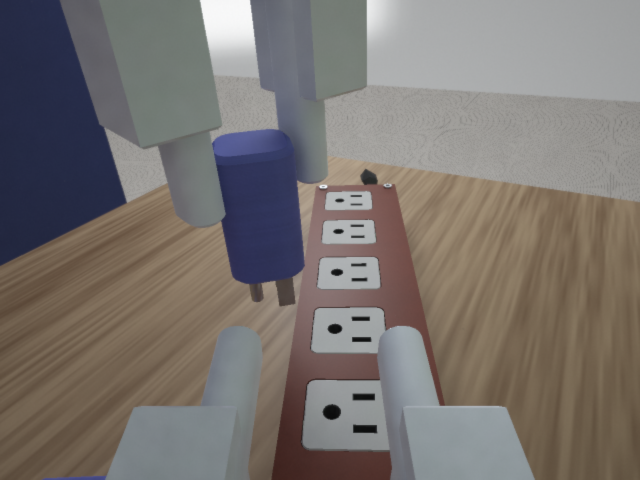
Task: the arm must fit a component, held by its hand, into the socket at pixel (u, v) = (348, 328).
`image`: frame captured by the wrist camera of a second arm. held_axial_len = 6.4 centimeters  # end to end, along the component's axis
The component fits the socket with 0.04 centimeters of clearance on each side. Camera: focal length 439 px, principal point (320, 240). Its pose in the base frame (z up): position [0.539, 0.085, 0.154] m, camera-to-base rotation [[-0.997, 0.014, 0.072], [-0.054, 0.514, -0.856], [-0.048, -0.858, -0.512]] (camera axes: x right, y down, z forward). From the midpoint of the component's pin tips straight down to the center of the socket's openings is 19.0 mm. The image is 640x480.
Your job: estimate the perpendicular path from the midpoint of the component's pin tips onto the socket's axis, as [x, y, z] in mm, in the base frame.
[-30.0, -2.4, 0.0]
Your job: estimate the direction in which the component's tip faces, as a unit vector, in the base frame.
[-0.01, -0.01, -1.00]
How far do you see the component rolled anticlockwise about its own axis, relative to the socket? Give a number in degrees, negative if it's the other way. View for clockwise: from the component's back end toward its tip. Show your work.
Across its tip, its midline runs from (252, 300) to (293, 293)
Matched to the socket, that would run from (252, 297) to (293, 296)
So it's rolled about 14° anticlockwise
Final answer: 14
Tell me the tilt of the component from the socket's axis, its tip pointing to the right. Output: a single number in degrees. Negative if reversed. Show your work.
Tip at (272, 296)
50 mm back along its center line: (255, 180)
If it were straight, that would be at (257, 180)
The difference has a component of 1.6 px to the left
At about 2.96 px/mm, that's 1.6 / 2.96 = 0.5 mm
Its back end leans asin(0.5 / 50) = 1° that way, so its tip points to the right
Final answer: 1
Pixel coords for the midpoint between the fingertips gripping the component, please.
(257, 195)
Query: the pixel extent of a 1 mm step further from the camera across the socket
1.7
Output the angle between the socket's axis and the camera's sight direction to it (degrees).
48°
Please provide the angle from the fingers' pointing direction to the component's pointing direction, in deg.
0°
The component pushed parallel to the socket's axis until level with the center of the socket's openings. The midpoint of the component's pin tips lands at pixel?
(277, 332)
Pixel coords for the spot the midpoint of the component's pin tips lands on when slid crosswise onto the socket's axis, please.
(348, 292)
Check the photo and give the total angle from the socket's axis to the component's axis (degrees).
1°
